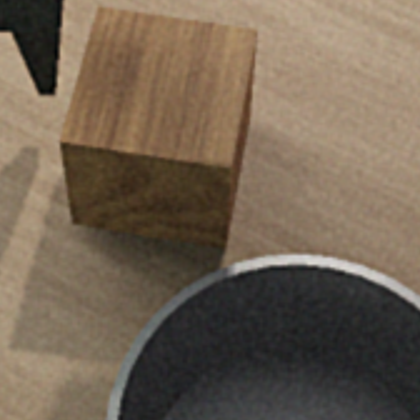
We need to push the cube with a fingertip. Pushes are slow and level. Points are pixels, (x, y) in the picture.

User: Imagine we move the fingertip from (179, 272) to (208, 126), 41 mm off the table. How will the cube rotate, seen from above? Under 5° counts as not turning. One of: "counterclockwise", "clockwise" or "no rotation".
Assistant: counterclockwise
